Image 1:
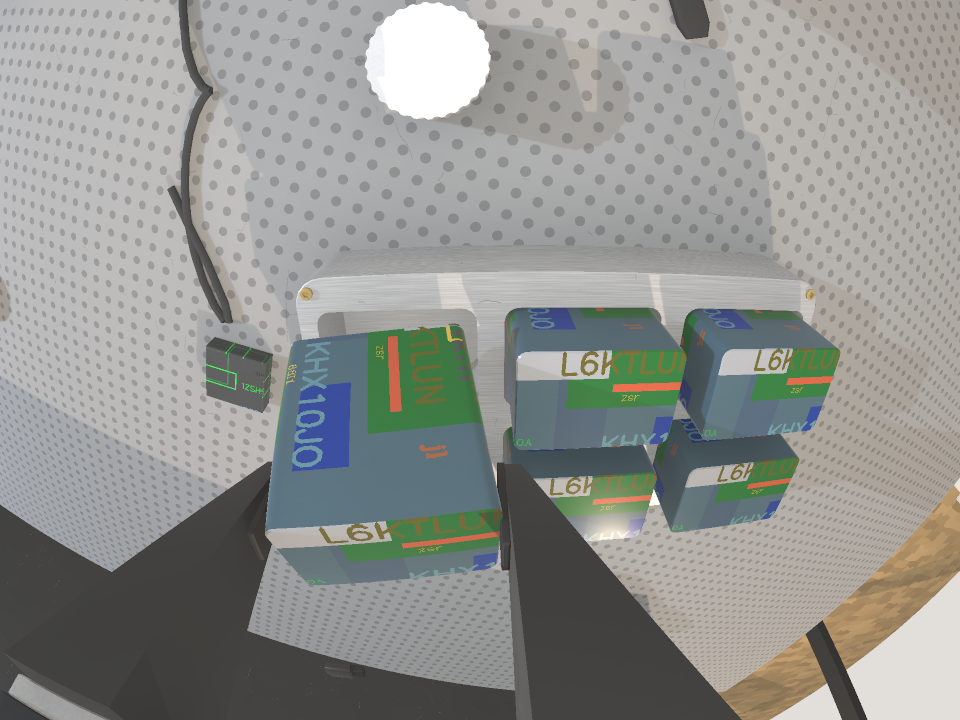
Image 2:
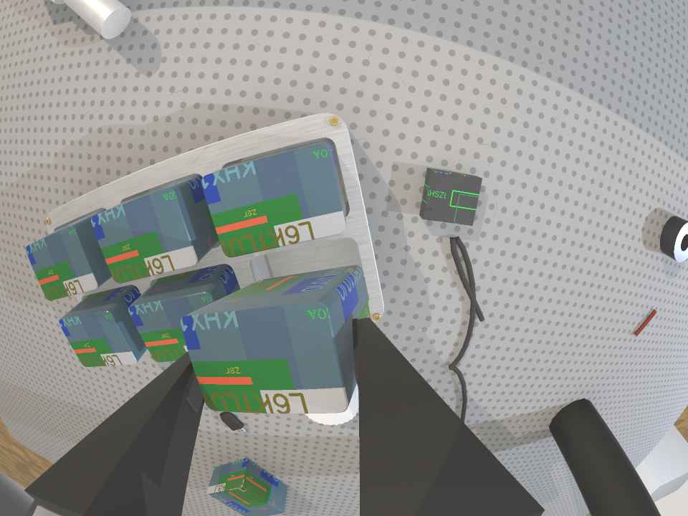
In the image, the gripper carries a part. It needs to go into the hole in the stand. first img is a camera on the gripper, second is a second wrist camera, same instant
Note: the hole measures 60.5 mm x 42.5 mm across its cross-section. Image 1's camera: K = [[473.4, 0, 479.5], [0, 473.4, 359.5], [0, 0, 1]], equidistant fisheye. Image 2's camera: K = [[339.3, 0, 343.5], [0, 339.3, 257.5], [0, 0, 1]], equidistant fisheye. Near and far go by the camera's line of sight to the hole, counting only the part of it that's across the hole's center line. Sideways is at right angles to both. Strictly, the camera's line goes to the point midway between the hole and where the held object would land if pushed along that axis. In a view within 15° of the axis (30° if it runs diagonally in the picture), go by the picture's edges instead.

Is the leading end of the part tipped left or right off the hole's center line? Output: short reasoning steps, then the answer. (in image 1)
Leading end at (382, 373)
50 mm back along its center line: (387, 503)
If it were straight, that would be at (351, 472)
The difference has a component of 44.0 px right
At about 3.77 px/mm, that's 44.0 / 3.77 = 11.7 mm
Its back end leans asin(11.7 / 50) = 14° that way, so its leading end points left
=> Left
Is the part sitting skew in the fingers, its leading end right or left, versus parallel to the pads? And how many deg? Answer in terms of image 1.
8 deg left
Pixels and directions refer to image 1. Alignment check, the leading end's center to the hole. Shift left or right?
Right
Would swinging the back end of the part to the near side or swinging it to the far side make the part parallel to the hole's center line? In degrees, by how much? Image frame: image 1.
12 deg to the near side
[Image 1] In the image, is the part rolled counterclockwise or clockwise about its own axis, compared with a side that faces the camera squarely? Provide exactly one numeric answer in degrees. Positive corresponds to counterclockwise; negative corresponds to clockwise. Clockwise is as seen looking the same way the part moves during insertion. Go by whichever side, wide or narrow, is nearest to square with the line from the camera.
+7
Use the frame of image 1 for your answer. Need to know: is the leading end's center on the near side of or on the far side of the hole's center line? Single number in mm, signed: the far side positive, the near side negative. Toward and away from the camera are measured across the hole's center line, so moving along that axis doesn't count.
-5.0
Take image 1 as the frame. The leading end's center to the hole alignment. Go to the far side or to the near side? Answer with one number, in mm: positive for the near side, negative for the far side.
-5.0
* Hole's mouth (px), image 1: (398, 361)
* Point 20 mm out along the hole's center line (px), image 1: (390, 389)
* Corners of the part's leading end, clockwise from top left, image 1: (290, 341), (462, 322), (463, 400), (317, 416)
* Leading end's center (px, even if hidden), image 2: (313, 309)
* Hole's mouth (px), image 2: (309, 282)
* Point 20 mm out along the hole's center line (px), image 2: (305, 300)
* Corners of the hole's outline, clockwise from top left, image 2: (247, 258), (355, 235), (370, 305), (270, 323)
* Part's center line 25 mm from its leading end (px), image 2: (297, 325)
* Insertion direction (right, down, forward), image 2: [0.00, -0.37, 0.93]
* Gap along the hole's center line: 19.6 mm
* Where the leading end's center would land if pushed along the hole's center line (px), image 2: (316, 291)
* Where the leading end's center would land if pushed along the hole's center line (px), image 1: (391, 347)
